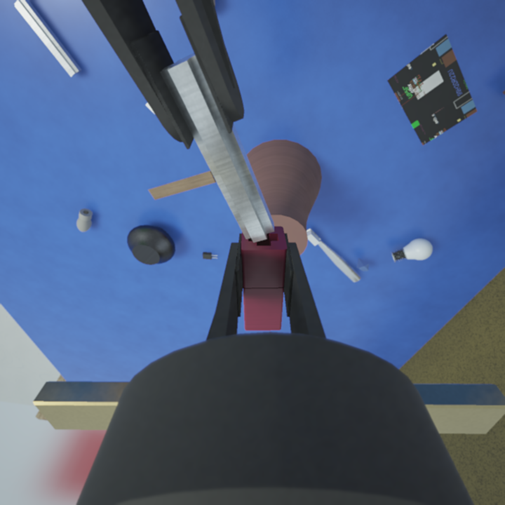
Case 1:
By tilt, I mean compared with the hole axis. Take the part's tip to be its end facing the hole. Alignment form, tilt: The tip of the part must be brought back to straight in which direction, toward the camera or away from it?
The tip must be brought back 9° toward the camera.
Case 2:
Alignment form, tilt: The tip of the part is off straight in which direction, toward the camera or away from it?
The tip is off straight by 9° away from the camera.
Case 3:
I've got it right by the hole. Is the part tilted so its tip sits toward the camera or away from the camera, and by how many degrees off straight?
Tip away from the camera, 9°
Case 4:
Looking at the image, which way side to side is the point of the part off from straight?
Right
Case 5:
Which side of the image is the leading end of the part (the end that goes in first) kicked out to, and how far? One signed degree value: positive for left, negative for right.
-20°
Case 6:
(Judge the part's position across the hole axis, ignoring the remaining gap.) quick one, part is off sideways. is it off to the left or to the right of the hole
to the left
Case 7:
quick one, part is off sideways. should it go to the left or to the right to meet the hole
to the right
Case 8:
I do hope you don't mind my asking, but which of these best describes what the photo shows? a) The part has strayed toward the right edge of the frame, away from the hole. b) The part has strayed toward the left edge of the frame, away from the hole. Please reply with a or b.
b
